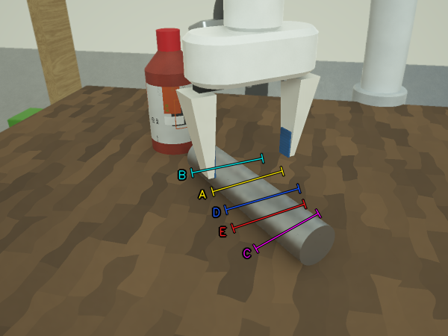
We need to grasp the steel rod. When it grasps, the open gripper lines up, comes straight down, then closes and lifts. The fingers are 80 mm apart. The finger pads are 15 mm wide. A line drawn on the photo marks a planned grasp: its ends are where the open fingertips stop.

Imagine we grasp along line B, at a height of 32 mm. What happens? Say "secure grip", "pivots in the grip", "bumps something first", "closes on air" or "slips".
slips
